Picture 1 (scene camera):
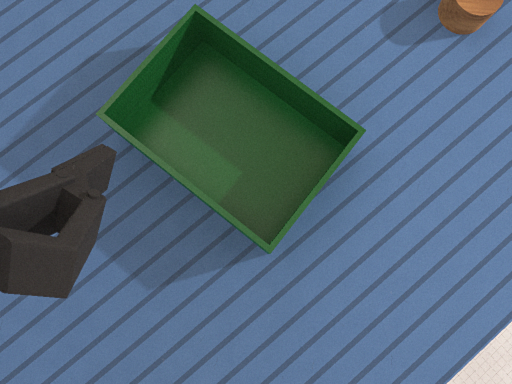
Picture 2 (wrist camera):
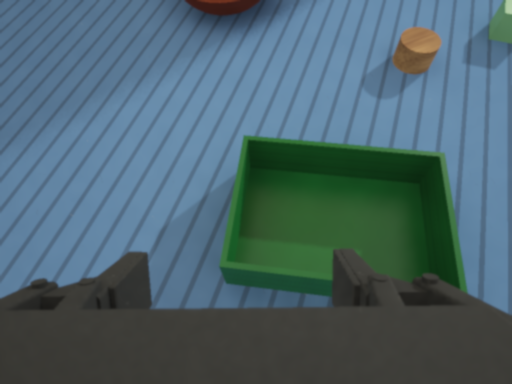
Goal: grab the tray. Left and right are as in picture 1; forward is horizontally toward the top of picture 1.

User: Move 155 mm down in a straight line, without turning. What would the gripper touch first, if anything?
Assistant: The table
